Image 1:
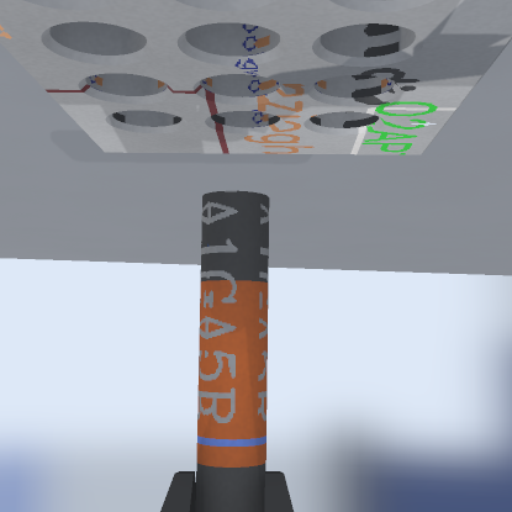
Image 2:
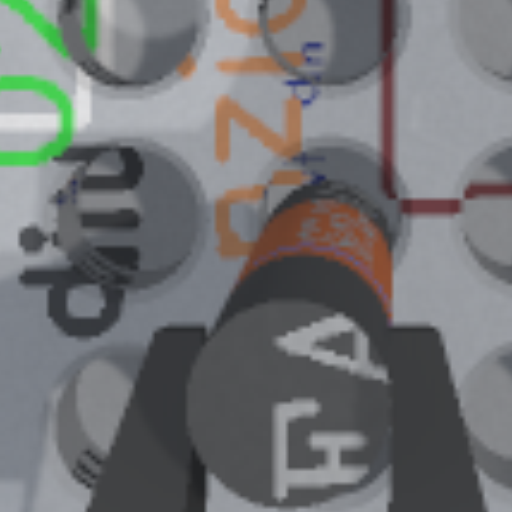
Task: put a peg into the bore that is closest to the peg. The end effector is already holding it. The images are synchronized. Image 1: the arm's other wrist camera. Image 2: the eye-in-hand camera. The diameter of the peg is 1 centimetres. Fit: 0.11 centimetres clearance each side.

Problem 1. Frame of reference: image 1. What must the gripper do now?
It's lined up and straight, so slide it straight in.
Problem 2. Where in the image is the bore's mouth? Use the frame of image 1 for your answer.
(240, 90)
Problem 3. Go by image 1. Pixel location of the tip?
(235, 197)
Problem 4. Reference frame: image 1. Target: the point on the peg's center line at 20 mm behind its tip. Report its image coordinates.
(233, 331)
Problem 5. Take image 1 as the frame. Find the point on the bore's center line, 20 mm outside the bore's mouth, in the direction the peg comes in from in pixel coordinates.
(238, 221)
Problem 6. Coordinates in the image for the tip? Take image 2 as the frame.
(327, 246)
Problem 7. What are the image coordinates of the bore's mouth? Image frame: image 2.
(329, 218)
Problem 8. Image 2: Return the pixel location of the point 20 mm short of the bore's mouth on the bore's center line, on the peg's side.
(320, 253)
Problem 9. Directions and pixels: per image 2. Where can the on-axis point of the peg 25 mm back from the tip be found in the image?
(313, 302)
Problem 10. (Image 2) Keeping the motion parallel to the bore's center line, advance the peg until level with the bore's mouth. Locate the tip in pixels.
(334, 219)
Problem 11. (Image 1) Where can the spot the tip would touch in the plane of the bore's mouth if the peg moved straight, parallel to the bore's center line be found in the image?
(237, 90)
